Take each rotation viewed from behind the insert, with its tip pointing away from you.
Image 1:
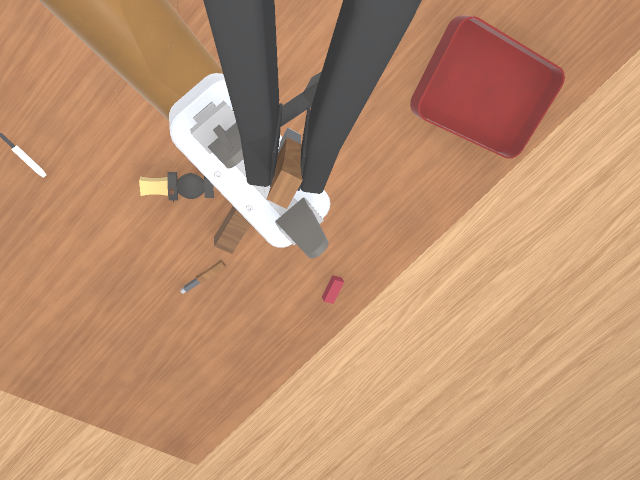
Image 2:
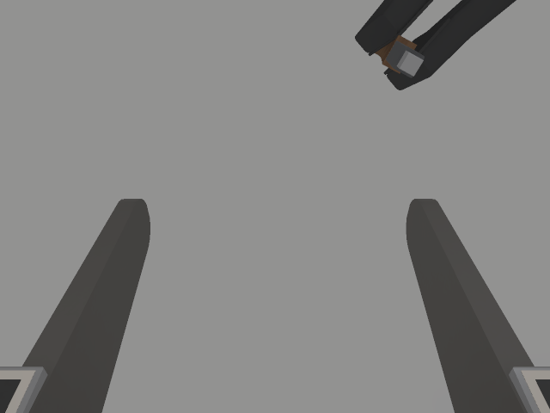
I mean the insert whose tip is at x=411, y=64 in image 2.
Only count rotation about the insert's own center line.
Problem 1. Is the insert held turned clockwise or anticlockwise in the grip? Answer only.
clockwise
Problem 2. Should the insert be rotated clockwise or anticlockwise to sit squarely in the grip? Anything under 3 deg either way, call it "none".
anticlockwise
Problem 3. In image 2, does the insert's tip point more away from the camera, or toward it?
toward
